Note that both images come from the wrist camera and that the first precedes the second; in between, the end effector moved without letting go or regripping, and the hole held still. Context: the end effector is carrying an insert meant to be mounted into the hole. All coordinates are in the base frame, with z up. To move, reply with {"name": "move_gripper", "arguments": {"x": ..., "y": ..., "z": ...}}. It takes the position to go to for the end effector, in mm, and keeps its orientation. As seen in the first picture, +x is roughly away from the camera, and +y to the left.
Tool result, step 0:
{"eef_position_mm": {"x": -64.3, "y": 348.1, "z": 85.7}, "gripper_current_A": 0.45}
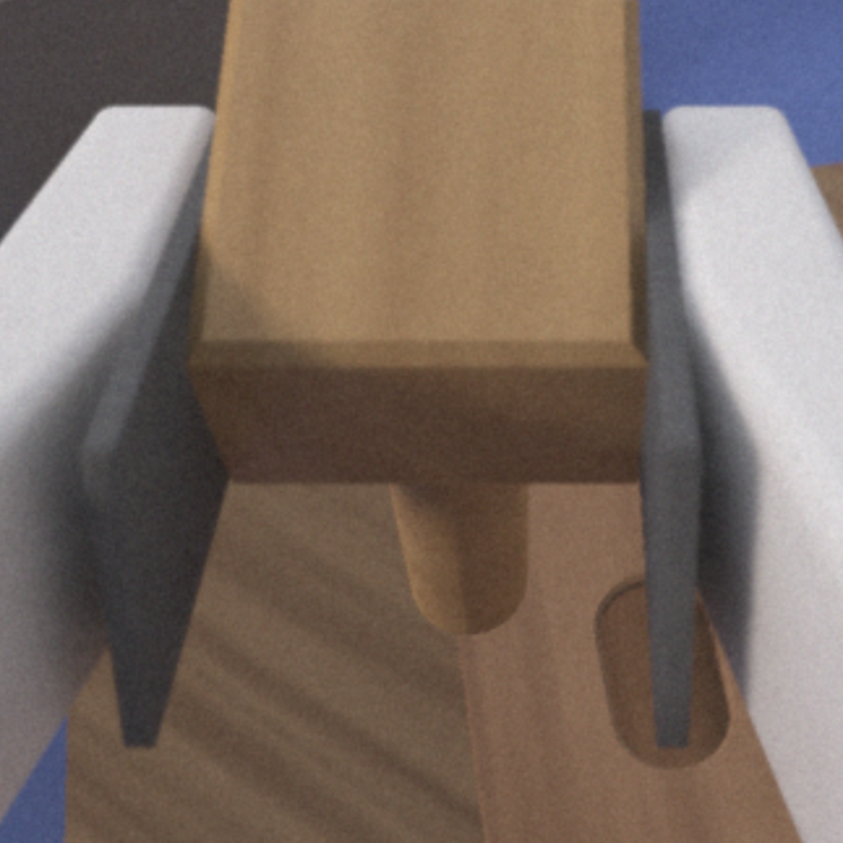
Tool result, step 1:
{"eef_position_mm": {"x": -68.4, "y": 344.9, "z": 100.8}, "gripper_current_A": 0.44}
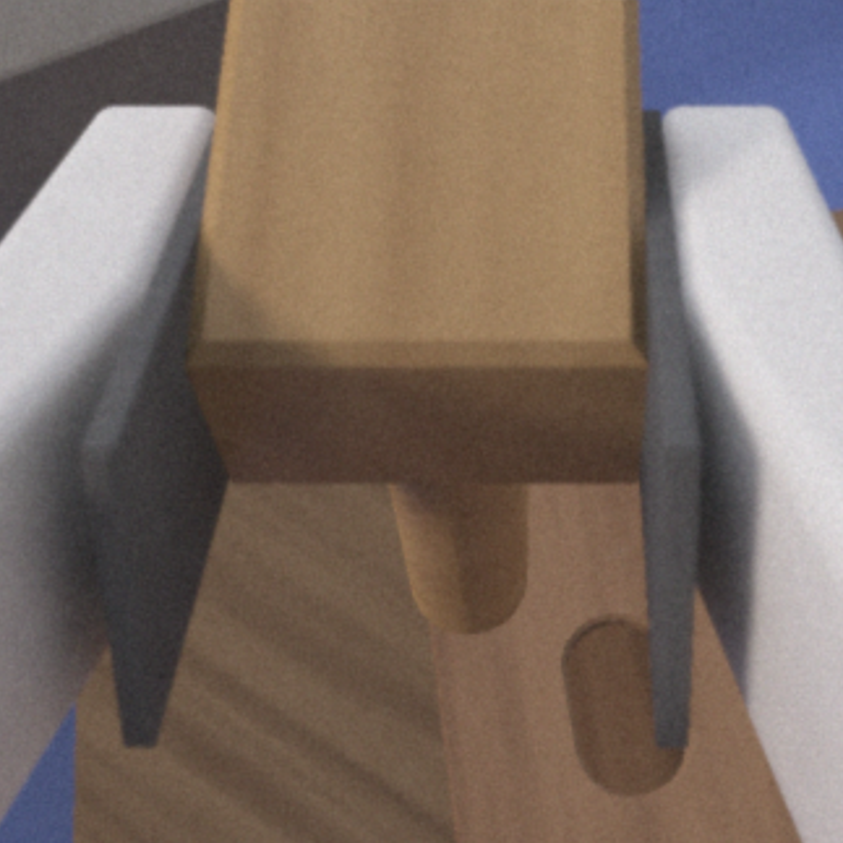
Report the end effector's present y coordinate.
344.9 mm
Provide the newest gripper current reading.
0.44 A
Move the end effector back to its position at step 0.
{"name": "move_gripper", "arguments": {"x": -64.3, "y": 348.1, "z": 85.7}}
